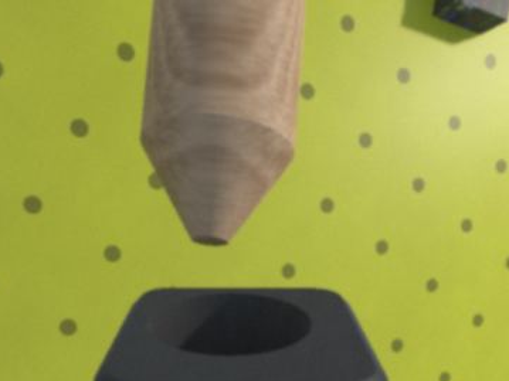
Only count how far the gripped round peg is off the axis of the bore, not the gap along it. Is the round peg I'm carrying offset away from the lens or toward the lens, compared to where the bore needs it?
It's offset away from the lens.

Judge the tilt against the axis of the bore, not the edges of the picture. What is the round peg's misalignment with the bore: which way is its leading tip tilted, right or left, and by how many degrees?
Left, 5 degrees

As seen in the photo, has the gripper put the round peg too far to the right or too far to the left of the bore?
It has put it too far to the left.

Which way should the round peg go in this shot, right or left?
It should go right.

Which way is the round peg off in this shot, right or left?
It's off to the left.

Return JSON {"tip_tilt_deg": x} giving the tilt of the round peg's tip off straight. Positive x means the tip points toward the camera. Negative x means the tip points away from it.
{"tip_tilt_deg": 28}
